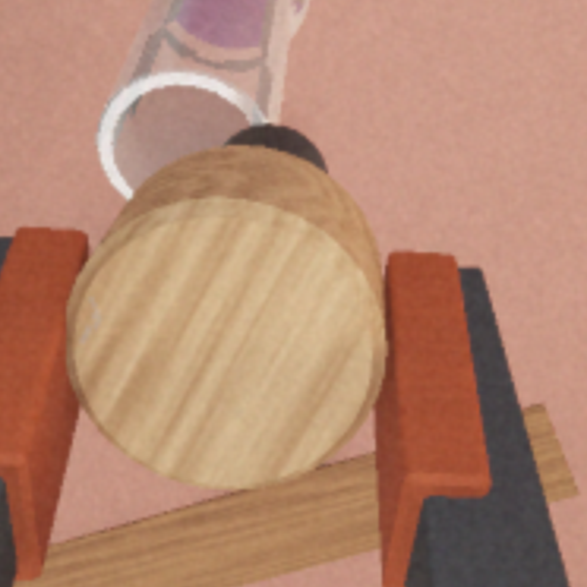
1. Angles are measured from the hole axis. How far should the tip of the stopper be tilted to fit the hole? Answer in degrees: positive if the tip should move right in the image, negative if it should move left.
-3°

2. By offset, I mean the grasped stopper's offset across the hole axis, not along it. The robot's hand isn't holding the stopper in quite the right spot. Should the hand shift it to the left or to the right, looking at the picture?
It should shift it to the left.

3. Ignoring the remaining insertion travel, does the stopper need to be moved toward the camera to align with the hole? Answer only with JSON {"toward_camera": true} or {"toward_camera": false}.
{"toward_camera": false}

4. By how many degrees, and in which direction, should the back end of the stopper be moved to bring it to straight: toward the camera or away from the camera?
13°, away from the camera
